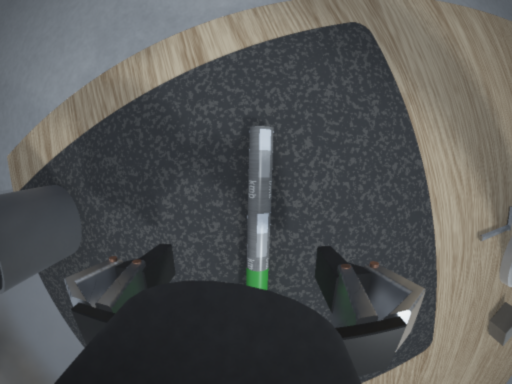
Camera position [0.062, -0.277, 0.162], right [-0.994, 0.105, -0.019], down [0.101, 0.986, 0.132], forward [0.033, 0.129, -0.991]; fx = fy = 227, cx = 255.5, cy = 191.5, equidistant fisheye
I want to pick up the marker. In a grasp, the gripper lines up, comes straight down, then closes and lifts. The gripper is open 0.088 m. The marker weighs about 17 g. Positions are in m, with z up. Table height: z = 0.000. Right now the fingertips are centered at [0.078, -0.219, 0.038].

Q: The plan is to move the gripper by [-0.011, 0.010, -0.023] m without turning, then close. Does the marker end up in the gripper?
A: No.

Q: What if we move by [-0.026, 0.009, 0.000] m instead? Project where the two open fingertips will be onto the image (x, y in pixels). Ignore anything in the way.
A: [216, 271] and [355, 268]

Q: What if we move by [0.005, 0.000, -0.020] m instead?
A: [176, 248] and [301, 251]

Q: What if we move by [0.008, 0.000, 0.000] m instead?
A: [162, 260] and [302, 264]

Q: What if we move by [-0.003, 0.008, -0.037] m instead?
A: [195, 249] and [309, 250]

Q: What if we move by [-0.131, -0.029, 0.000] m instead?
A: [380, 193] and [466, 193]
